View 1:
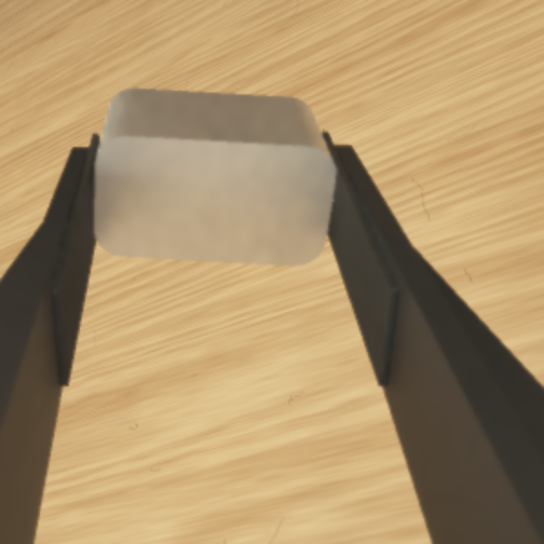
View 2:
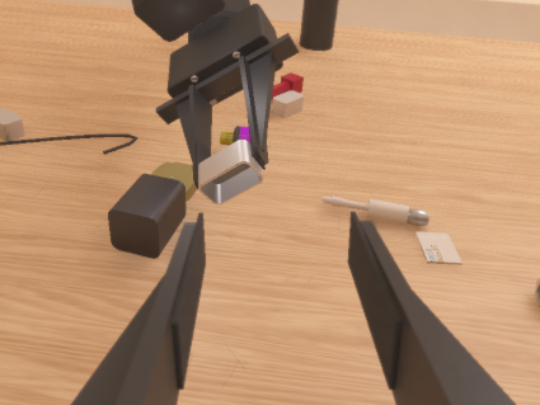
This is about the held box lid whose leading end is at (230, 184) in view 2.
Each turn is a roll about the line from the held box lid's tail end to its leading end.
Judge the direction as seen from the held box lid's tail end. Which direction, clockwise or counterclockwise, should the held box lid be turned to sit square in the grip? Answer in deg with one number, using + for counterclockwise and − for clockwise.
4.1
